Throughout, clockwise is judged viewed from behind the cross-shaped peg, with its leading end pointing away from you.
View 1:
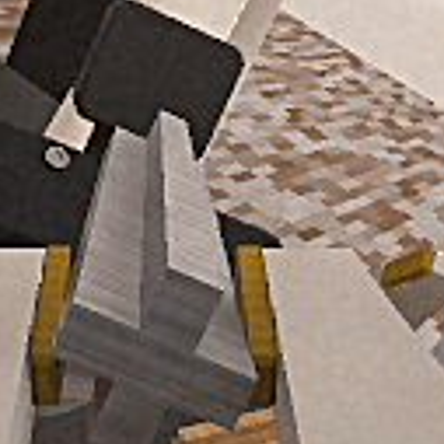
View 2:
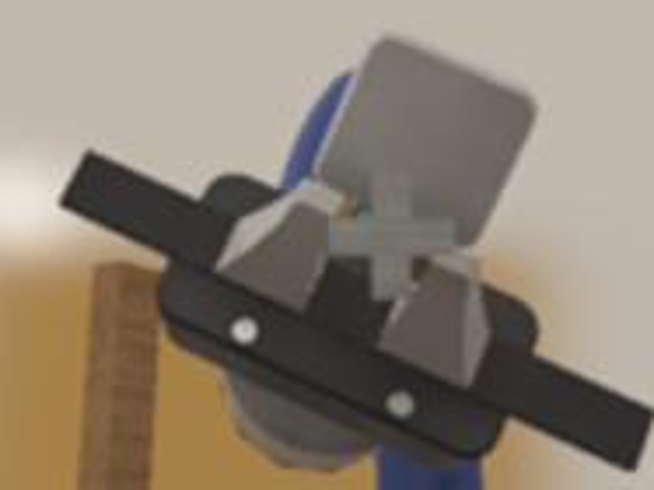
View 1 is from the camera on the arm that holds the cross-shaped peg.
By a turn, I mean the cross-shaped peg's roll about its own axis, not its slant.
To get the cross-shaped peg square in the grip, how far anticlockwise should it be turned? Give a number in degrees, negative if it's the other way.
24

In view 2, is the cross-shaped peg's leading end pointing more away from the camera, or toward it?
Toward

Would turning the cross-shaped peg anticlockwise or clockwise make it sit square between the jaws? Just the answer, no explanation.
Anticlockwise
